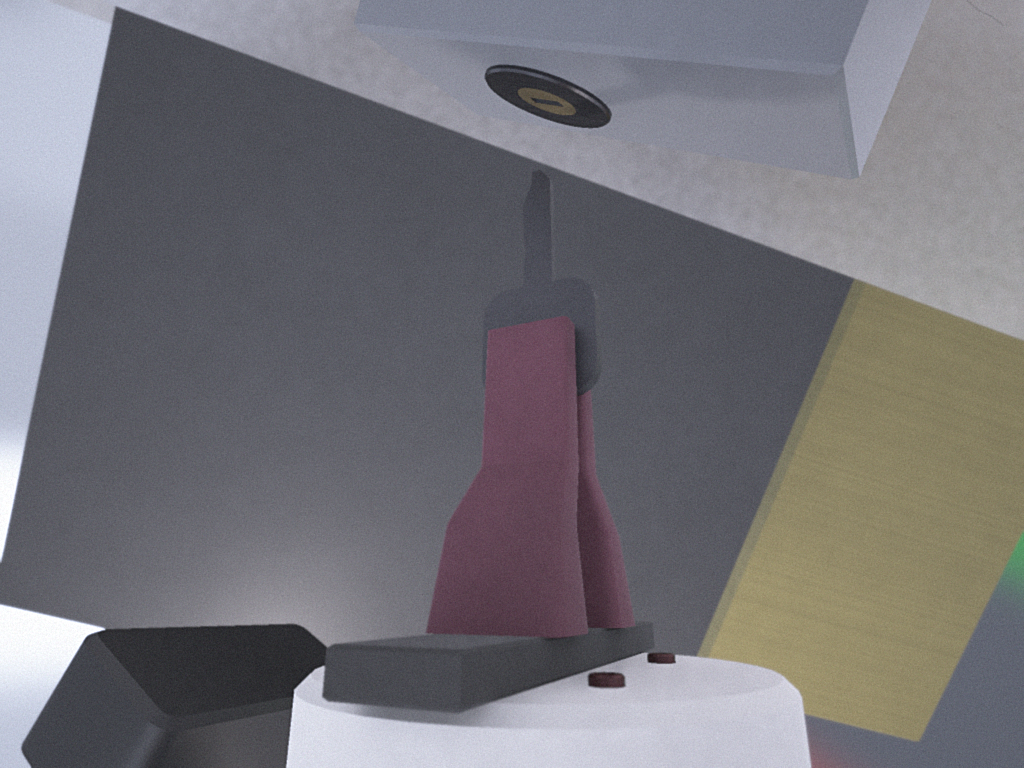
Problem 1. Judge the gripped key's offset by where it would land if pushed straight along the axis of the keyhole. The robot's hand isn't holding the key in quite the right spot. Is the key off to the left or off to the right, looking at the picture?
It's off to the right.
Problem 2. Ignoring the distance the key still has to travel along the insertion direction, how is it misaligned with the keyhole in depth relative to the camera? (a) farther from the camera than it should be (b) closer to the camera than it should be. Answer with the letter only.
a
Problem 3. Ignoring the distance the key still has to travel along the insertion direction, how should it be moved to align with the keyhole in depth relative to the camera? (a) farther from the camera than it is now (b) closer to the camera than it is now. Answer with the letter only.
b
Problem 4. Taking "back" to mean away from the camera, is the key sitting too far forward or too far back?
too far back
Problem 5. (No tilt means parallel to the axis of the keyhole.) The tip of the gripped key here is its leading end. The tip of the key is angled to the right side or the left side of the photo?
It is angled to the left side.
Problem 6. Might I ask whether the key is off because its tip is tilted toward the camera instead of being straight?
No
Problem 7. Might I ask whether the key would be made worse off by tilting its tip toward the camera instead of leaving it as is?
No
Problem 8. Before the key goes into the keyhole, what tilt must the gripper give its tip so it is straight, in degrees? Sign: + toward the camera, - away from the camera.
+30°
